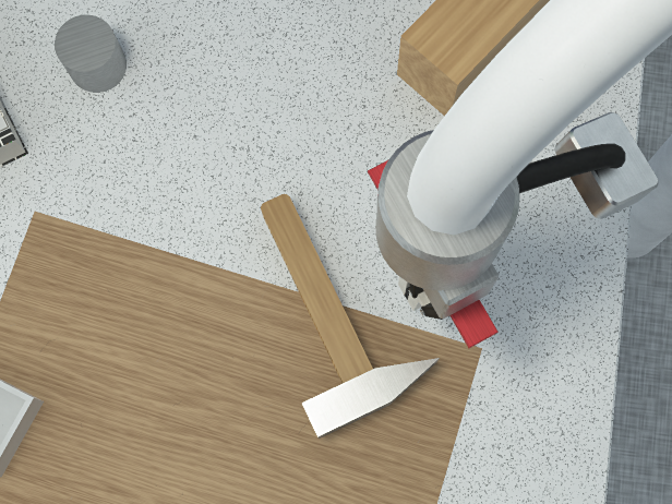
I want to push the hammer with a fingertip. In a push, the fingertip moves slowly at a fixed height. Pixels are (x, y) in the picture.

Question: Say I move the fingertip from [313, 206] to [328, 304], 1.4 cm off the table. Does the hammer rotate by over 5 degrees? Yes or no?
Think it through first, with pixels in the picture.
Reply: In the picture, it goes mostly down.
The center of mass is at [358, 387].
The push's line passes left of the center of mass.
Pushing down, left of the center of mass, turns it counterclockwise.
Answer: Yes
